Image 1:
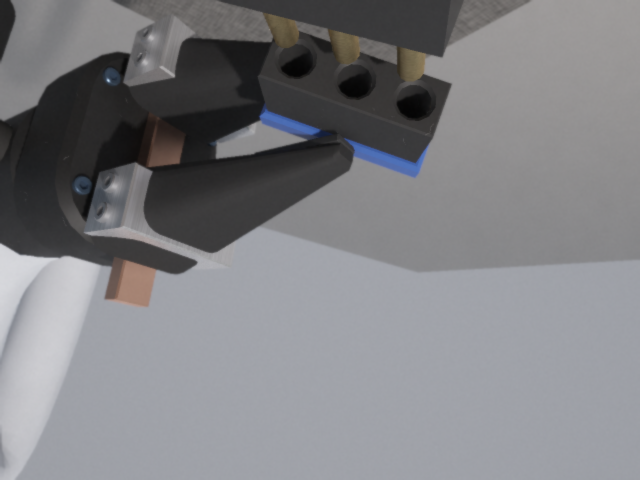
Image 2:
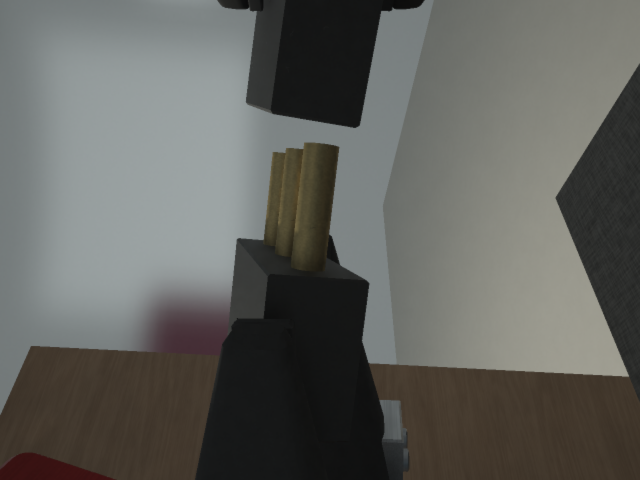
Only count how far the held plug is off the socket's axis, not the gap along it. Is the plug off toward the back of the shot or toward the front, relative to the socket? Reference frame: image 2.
Toward the front
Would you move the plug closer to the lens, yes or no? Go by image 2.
No
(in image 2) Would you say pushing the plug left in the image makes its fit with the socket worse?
No
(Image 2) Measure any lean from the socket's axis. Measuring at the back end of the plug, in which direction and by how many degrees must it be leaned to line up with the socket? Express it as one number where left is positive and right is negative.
+3°
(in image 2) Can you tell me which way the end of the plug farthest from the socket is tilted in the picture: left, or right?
Right
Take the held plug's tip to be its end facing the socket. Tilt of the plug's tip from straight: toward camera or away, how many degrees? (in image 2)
Away, 10°
